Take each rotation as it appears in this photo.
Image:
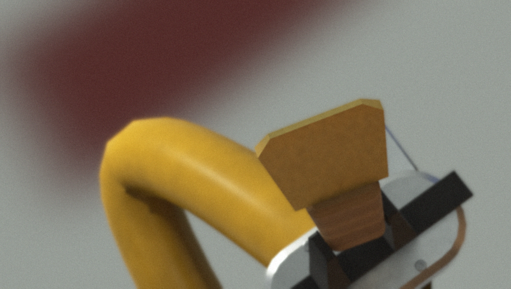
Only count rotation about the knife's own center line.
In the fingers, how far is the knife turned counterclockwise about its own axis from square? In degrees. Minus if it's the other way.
-16
